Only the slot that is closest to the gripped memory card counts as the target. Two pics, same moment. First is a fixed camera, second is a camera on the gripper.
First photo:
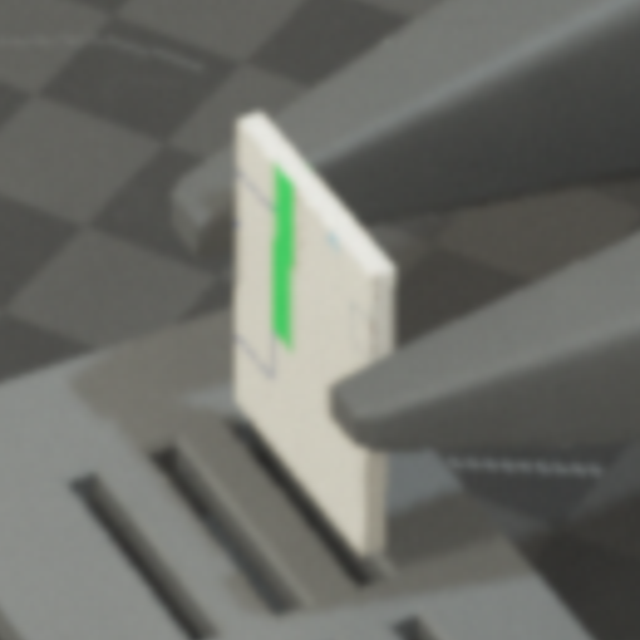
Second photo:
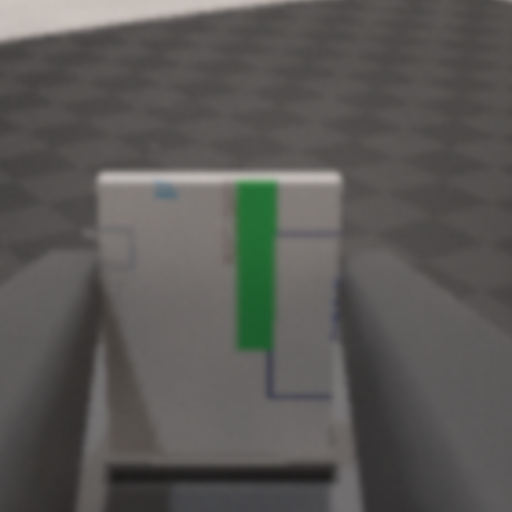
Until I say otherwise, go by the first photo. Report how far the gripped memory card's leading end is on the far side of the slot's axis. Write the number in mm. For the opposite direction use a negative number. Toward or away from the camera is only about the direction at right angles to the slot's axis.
0
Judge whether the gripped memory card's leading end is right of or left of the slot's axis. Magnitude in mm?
0 mm
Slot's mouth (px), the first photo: (308, 496)
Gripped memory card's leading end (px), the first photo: (308, 474)
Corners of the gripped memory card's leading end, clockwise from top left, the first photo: (236, 400), (256, 393), (383, 549), (362, 556)
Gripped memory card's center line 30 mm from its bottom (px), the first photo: (315, 211)
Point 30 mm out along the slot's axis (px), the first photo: (314, 234)
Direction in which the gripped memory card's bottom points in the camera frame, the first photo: [0.00, 0.70, 0.72]
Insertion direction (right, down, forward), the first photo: [0.00, 0.70, 0.72]
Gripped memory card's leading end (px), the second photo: (219, 452)
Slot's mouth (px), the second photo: (221, 474)
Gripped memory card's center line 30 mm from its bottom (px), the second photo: (219, 195)
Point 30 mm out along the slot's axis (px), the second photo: (221, 222)
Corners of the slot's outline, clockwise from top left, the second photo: (109, 466), (332, 466), (334, 480), (107, 480)
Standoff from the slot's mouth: 3 mm
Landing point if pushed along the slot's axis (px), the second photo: (219, 473)
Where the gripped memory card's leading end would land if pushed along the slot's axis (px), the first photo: (308, 497)
